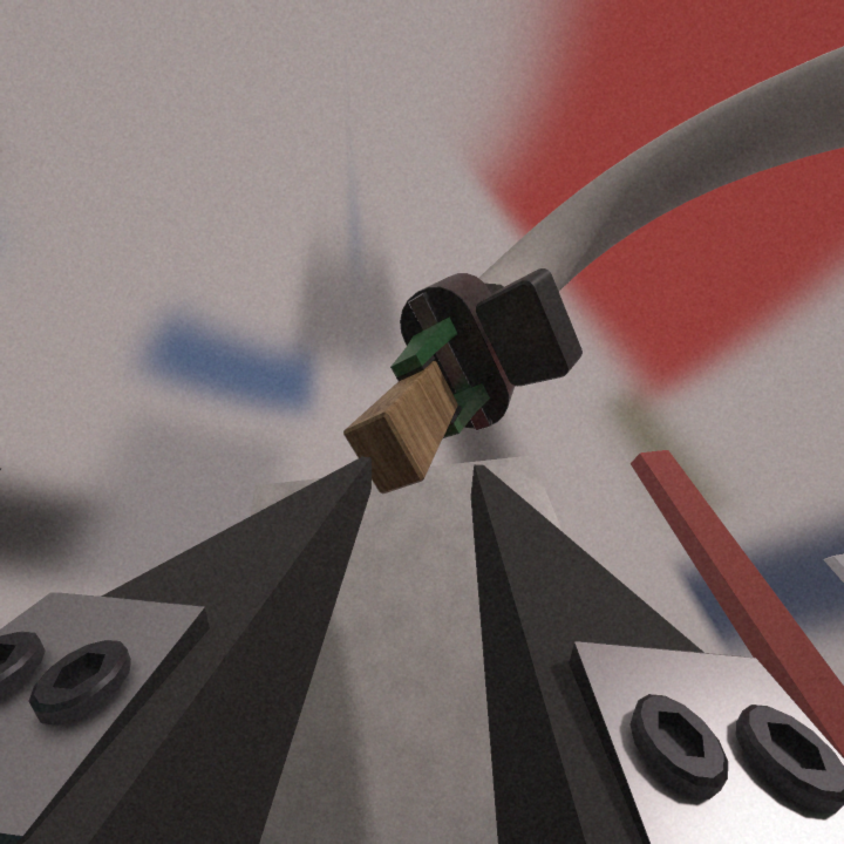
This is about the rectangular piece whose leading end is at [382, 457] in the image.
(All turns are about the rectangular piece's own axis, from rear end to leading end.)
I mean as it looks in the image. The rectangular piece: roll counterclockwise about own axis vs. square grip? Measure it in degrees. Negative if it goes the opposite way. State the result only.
0
